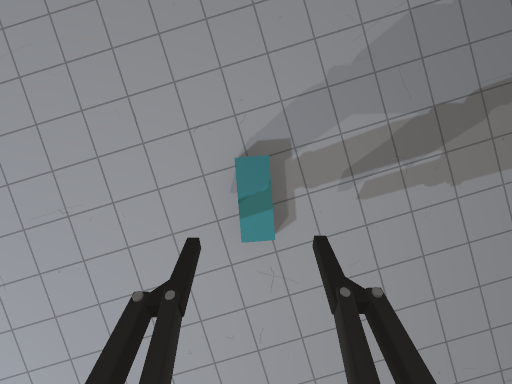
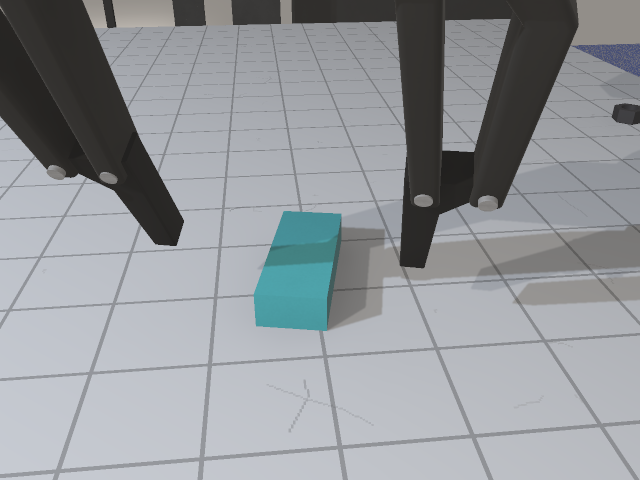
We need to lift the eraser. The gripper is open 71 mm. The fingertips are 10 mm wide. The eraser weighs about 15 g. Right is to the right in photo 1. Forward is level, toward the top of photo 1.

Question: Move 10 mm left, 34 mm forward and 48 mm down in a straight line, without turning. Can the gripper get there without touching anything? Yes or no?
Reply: No
